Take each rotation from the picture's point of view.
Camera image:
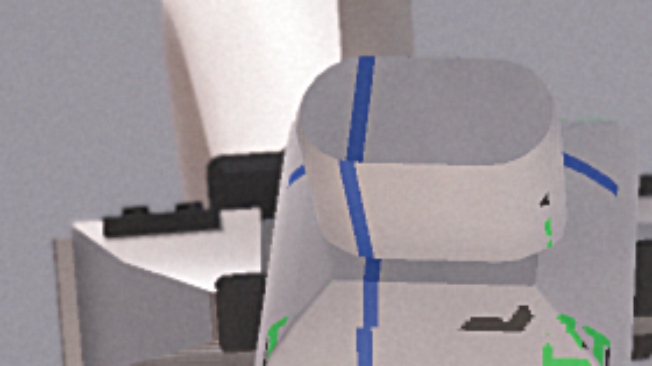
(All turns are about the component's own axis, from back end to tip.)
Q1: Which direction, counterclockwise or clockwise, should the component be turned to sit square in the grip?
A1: Counterclockwise
